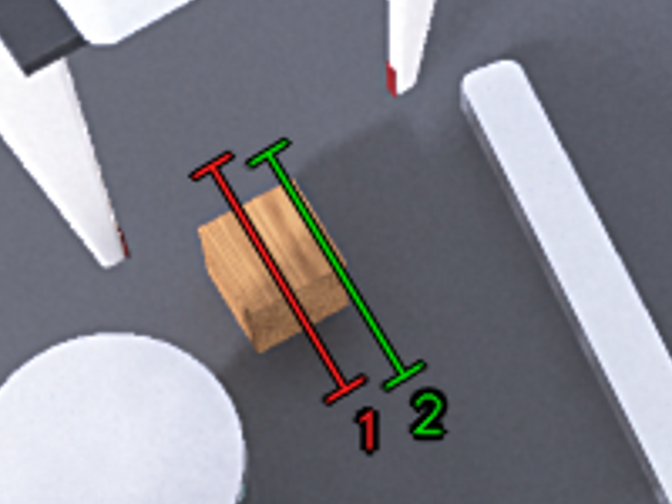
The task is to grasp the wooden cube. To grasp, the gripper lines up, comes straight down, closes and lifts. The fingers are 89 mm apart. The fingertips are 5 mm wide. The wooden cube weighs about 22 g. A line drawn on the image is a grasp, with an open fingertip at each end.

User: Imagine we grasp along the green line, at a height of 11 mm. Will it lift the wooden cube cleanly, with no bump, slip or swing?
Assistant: No
